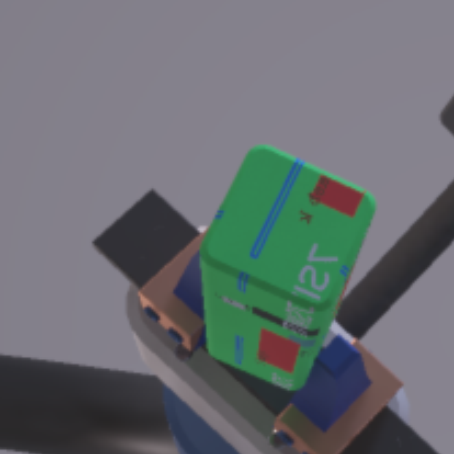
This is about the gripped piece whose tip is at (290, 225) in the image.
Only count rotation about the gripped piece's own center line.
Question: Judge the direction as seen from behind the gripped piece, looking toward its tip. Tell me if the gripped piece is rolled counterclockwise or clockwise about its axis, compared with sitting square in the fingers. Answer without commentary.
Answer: Clockwise
